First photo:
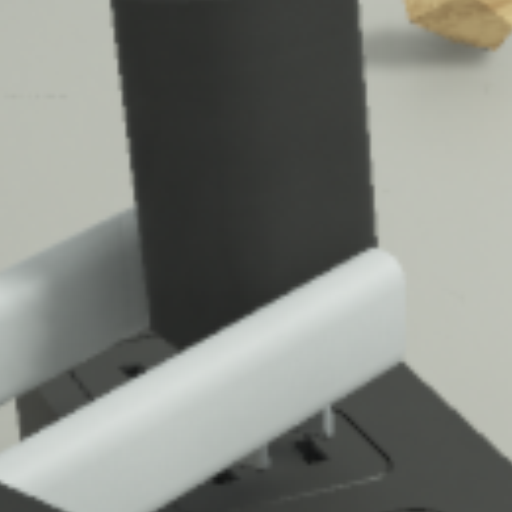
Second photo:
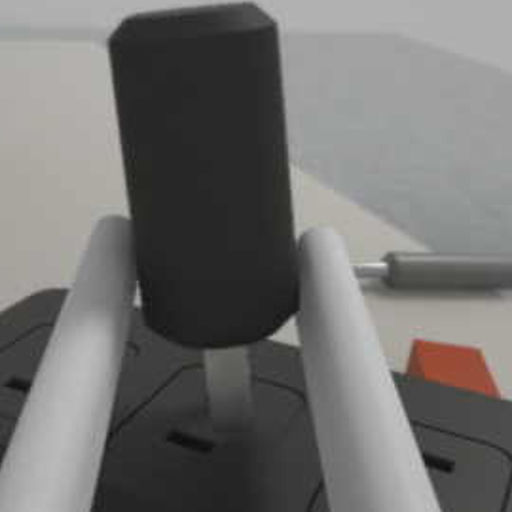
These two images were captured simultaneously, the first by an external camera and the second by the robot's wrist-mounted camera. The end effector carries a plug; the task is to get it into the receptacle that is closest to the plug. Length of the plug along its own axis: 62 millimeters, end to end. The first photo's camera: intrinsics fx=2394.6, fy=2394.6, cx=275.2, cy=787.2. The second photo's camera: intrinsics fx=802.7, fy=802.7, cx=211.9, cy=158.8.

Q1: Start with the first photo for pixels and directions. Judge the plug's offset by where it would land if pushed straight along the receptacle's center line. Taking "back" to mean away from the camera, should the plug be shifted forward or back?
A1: back

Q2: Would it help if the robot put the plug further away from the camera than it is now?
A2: Yes

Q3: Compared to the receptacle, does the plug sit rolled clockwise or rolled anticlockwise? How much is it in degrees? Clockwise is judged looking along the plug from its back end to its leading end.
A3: 27.8 degrees anticlockwise

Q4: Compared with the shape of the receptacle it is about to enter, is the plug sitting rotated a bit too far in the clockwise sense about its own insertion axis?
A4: No

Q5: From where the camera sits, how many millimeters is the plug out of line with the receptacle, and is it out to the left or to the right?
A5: 2.4 mm, to the right

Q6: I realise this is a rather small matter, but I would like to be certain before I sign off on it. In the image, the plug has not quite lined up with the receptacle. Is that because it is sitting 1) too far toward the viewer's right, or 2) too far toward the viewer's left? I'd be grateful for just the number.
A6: 1

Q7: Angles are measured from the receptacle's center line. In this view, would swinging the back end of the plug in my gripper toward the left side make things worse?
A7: Yes

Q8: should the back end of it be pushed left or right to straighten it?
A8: right

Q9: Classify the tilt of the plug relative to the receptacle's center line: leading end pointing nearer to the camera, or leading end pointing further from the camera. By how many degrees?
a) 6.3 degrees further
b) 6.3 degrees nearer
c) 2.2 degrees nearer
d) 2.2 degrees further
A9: b
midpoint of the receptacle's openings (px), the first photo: (262, 459)
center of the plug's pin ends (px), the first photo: (280, 450)
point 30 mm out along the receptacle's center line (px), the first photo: (248, 242)
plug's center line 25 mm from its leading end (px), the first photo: (261, 261)
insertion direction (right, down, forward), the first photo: [0.05, 0.82, 0.57]
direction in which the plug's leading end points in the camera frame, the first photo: [0.09, 0.88, 0.47]
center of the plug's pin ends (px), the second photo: (233, 407)
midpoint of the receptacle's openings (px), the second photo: (209, 420)
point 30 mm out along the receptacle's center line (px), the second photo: (209, 245)
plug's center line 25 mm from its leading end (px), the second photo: (217, 258)
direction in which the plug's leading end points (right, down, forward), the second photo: [0.10, 0.97, 0.22]
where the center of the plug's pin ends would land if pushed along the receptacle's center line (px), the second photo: (232, 422)
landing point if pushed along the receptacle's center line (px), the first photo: (281, 468)

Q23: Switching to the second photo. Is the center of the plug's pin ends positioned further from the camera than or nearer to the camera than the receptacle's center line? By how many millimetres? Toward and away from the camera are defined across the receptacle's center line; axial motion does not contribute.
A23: 0.5 mm nearer

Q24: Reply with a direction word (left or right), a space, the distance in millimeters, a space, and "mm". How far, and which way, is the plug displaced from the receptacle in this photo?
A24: right 3.7 mm
